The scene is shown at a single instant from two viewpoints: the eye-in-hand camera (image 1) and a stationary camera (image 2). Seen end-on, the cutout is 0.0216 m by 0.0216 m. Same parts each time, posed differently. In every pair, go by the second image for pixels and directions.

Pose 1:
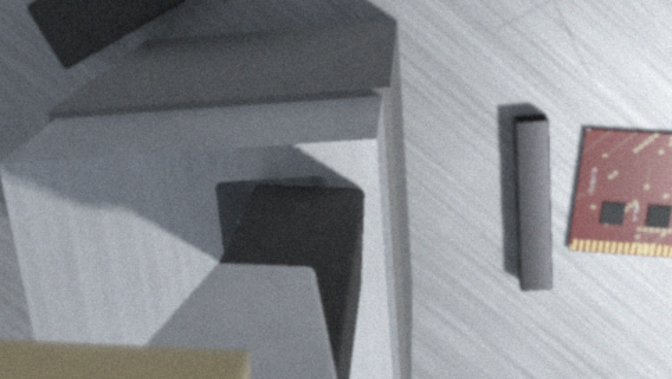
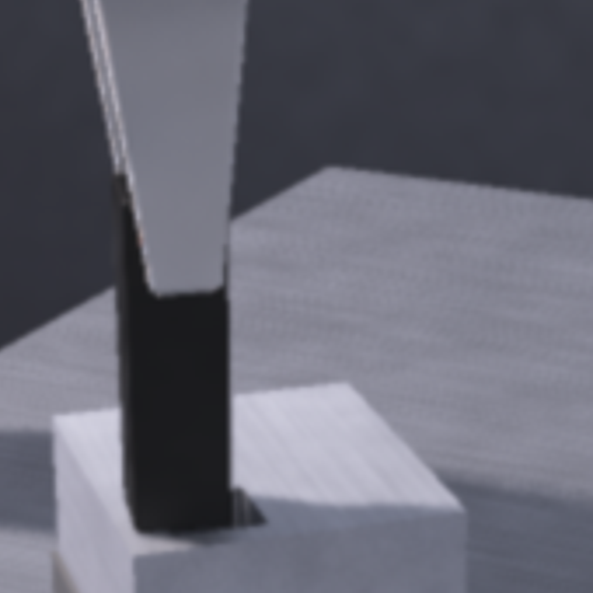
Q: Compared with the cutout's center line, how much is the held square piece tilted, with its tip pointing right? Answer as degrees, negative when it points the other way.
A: 0
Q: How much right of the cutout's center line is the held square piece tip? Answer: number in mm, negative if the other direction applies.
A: -6.5
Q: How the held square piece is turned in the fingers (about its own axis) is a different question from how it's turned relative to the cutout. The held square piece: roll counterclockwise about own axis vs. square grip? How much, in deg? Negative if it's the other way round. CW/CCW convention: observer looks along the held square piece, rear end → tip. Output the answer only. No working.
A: 0
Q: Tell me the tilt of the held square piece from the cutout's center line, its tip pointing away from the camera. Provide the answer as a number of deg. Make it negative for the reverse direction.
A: 0
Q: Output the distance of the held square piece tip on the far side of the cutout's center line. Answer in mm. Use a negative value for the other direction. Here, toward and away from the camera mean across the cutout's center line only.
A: -0.3

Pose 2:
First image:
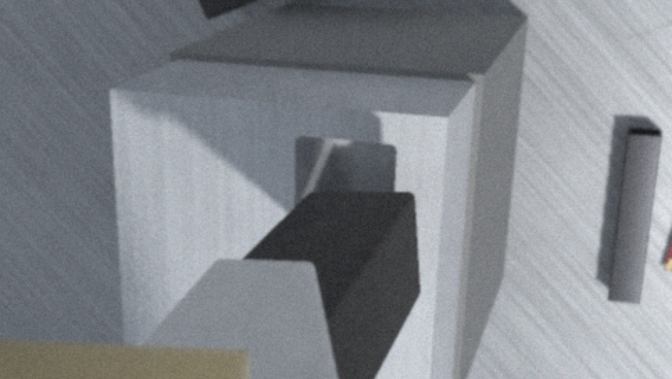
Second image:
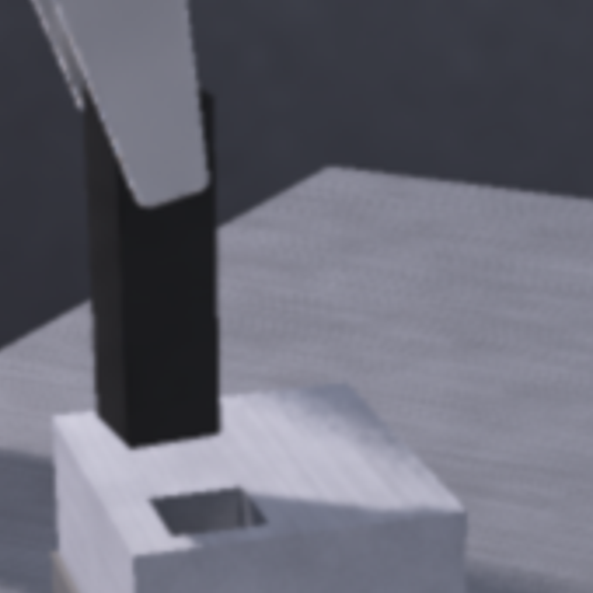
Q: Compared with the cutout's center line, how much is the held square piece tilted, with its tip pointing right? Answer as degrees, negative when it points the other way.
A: 0
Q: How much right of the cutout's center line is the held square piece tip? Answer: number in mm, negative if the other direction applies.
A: -10.1
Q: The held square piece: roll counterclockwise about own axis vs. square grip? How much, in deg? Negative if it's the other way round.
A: 7
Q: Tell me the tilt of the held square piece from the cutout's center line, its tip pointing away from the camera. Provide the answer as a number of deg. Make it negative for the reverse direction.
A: 0
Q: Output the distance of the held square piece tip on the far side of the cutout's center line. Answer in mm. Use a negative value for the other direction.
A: 1.5

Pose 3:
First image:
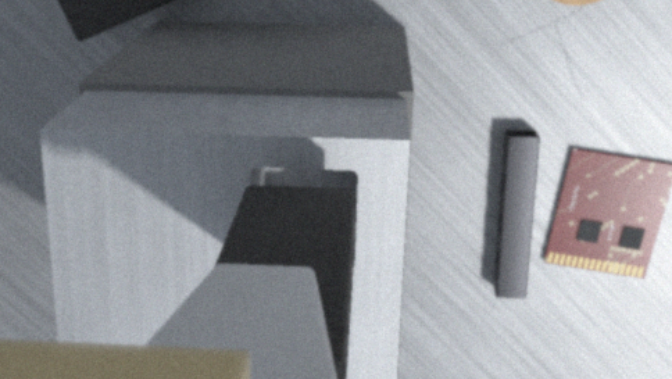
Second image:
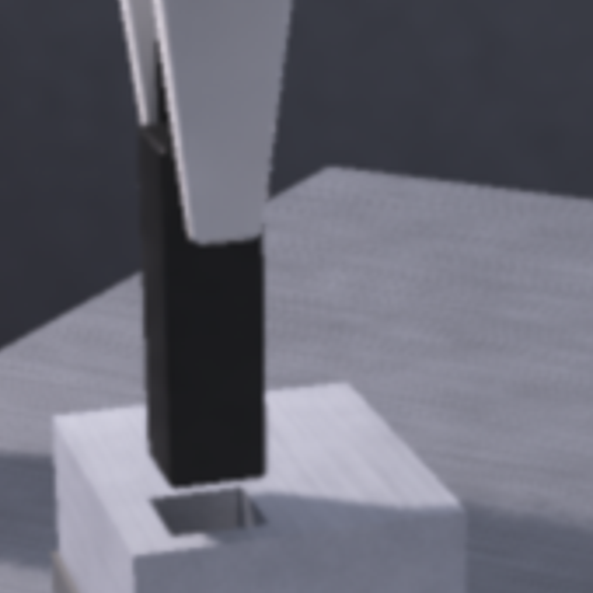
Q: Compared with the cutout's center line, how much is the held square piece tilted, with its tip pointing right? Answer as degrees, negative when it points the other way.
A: 0
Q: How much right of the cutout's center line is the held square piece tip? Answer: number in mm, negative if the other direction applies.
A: 0.0
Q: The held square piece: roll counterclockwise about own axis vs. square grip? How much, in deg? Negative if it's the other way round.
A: 0
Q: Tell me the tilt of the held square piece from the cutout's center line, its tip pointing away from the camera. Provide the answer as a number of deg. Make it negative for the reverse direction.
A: 0
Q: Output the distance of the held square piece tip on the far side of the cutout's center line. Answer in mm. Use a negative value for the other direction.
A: 0.0

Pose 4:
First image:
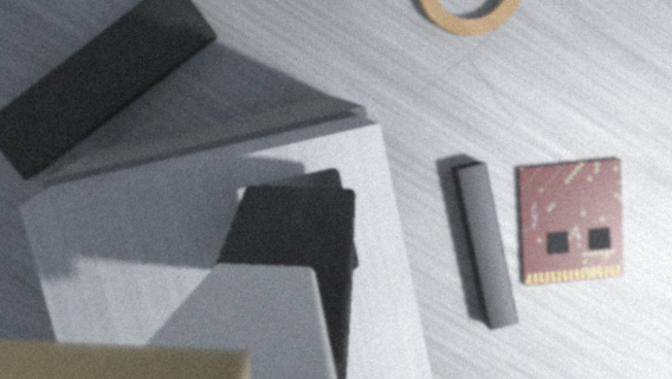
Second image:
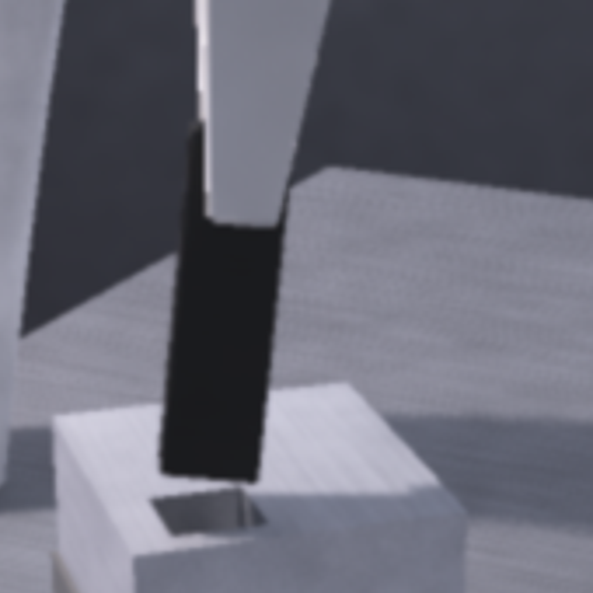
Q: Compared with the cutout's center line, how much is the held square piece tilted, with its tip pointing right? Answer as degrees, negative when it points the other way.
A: -7
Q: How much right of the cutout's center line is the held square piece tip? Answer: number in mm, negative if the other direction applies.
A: 0.1
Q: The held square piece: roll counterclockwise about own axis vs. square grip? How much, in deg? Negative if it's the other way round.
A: 0
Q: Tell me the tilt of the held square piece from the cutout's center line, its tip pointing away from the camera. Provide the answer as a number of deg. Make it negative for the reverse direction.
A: -11
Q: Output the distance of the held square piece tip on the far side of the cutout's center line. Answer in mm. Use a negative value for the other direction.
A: 0.0
